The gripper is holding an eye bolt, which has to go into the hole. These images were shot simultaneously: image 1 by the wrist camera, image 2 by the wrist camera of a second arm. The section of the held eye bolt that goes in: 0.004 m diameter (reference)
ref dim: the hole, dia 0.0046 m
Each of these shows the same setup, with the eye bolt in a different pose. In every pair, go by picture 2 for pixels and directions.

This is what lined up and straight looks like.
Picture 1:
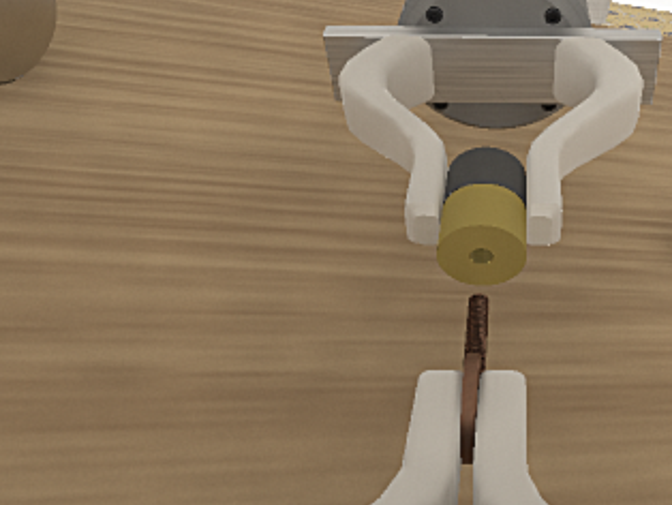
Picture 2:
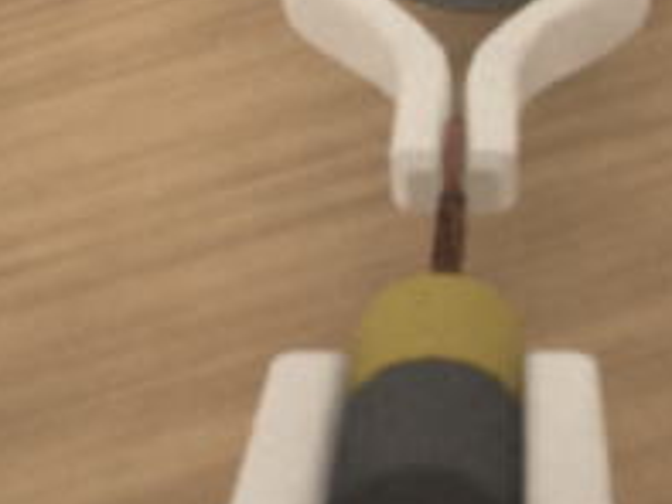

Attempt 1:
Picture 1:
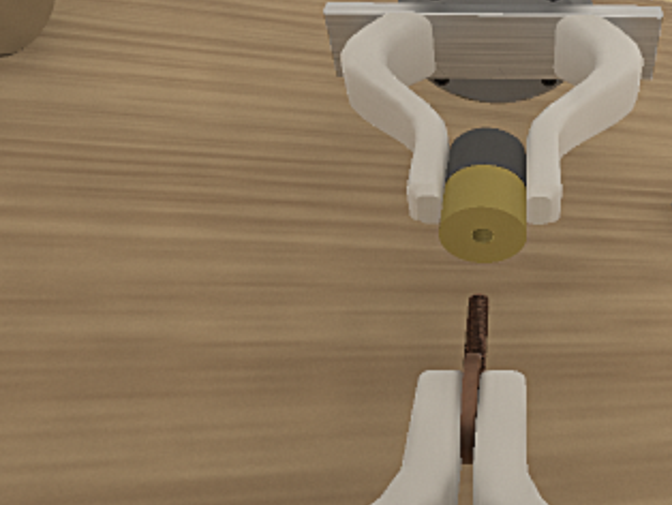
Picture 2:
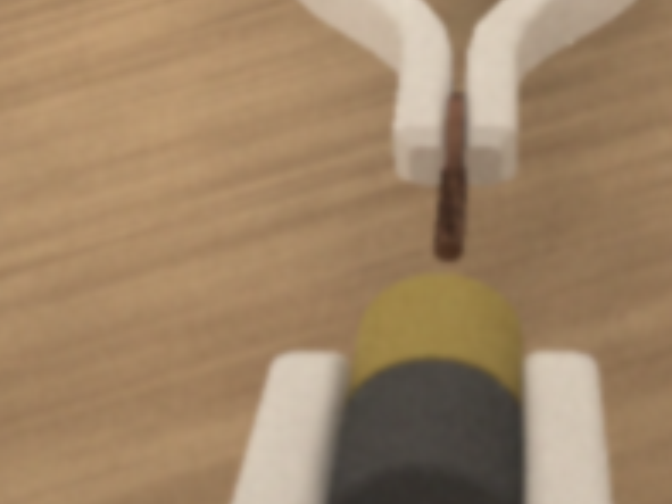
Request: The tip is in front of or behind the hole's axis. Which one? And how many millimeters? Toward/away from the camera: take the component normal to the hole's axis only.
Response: behind, 0.1 mm
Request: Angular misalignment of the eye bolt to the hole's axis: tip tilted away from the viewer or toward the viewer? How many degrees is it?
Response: away, 4 deg
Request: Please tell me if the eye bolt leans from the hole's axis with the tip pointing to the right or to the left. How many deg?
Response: 0 deg

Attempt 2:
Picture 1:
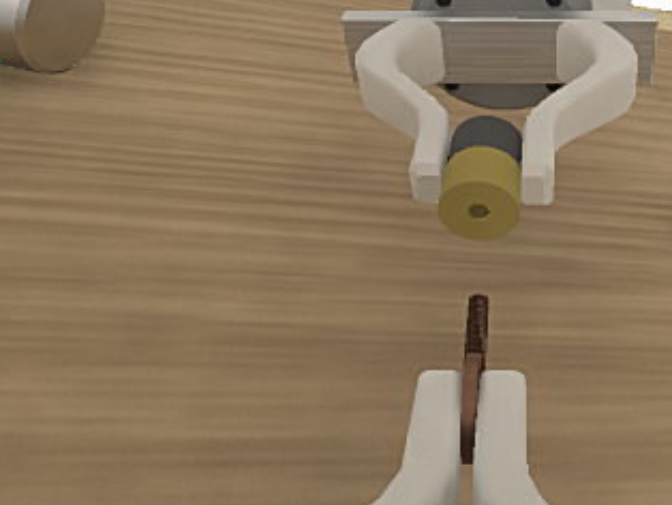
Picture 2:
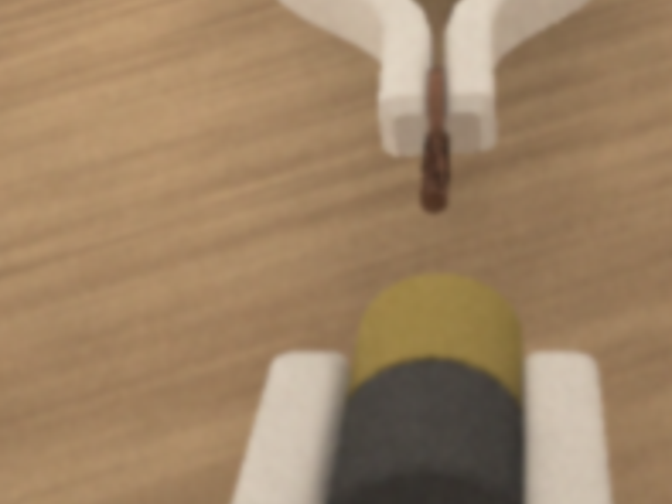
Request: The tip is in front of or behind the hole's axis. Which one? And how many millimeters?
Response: in front, 0.5 mm
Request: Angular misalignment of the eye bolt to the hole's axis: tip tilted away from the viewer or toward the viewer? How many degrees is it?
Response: toward, 1 deg
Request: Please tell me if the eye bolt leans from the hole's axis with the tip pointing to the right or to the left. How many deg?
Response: right, 2 deg
